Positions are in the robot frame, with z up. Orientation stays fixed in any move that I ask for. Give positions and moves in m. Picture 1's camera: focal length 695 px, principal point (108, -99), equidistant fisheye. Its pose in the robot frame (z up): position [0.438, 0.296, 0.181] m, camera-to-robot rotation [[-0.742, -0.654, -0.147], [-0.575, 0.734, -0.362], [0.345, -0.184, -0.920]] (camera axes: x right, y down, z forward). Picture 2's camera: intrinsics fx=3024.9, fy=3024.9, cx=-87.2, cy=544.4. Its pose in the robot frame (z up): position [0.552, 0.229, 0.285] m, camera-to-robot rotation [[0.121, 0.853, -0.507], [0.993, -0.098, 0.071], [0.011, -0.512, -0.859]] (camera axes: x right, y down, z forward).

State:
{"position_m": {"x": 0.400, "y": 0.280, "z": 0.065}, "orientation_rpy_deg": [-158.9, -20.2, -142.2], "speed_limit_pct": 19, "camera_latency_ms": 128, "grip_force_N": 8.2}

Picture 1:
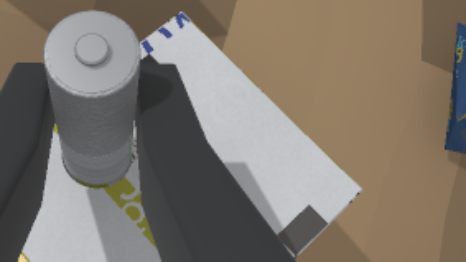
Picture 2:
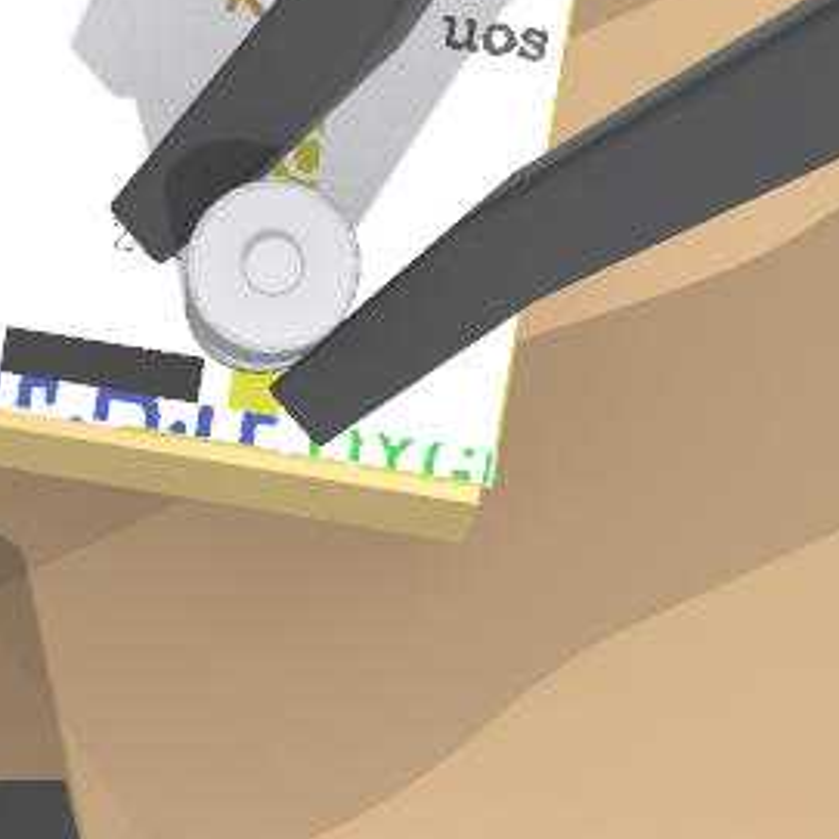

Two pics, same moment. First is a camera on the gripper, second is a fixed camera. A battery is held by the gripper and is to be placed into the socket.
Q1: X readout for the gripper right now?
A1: 0.400

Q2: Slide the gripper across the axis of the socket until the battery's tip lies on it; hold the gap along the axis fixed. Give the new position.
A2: {"x": 0.400, "y": 0.280, "z": 0.065}

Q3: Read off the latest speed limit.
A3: 19%
